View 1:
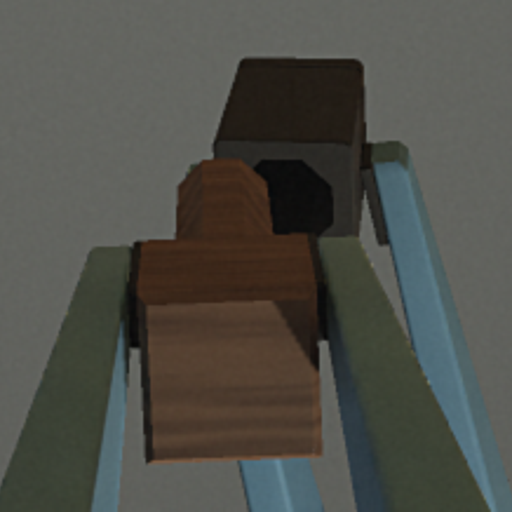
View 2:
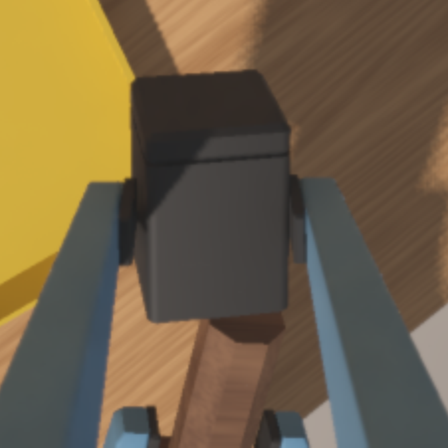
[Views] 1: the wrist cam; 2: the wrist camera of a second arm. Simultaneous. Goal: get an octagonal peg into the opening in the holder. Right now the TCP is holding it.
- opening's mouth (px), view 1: (284, 203)
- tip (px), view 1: (222, 201)
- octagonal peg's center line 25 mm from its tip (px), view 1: (225, 273)
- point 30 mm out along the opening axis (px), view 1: (260, 321)
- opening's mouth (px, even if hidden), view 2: (207, 278)
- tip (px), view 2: (245, 314)
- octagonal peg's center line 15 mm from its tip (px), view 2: (226, 384)
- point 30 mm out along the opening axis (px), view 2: (207, 445)
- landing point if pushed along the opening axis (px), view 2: (245, 251)
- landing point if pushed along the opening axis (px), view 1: (234, 162)
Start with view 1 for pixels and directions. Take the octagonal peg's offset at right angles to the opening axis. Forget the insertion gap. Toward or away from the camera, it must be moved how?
Away from the camera
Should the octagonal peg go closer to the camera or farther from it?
Farther
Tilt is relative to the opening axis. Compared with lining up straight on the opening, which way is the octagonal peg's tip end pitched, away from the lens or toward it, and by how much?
Away from the lens, 12°
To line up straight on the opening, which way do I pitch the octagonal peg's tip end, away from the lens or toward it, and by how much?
Toward the lens, 12°
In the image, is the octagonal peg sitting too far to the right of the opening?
No
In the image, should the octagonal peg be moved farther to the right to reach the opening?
Yes
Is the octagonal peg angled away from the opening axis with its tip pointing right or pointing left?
left
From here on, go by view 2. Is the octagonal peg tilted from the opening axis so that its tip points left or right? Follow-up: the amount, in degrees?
11° right
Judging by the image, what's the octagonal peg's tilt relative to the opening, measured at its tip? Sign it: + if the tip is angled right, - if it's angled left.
11°
